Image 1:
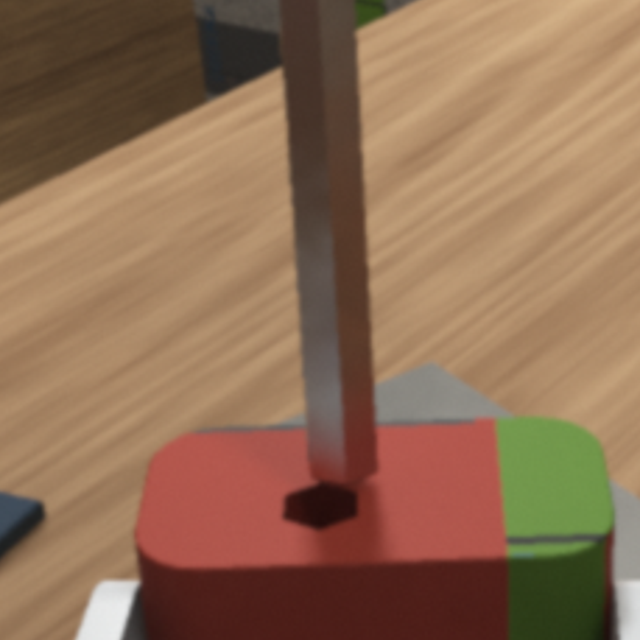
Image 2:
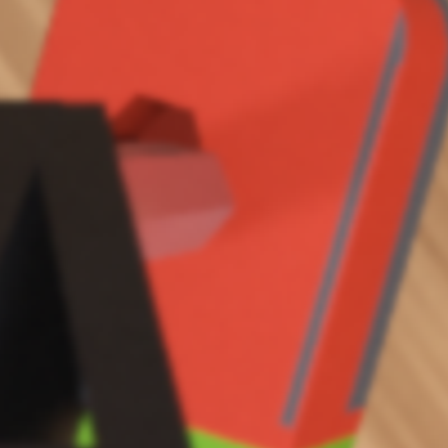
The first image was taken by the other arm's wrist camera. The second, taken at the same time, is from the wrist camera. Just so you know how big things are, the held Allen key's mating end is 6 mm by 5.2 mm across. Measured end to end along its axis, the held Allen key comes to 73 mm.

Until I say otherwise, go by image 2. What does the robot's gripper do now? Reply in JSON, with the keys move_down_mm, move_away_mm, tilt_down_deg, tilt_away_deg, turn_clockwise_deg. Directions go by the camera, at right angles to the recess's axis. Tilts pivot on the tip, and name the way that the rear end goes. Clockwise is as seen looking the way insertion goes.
{"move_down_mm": -2.4, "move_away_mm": 2.1, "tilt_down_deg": -1, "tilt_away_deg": 6, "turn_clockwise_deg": 6}
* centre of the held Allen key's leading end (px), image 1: (343, 470)
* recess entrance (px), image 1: (320, 505)
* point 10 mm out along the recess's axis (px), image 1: (313, 392)
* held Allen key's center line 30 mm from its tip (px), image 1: (321, 93)
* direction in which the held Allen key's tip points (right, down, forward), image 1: [0.02, 0.93, 0.37]
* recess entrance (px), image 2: (151, 151)
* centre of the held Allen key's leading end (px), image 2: (182, 196)
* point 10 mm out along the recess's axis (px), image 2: (89, 148)
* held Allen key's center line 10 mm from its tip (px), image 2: (141, 201)
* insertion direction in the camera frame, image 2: [0.10, -0.07, 0.99]
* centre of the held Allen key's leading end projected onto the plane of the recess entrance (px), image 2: (190, 196)
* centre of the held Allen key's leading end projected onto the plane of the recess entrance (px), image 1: (344, 484)
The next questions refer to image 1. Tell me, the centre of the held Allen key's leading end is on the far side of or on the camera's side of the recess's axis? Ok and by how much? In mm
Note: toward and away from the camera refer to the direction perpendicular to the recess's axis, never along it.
far side, 2.6 mm
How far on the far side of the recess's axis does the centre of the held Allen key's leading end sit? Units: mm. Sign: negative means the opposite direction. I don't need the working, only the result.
2.6
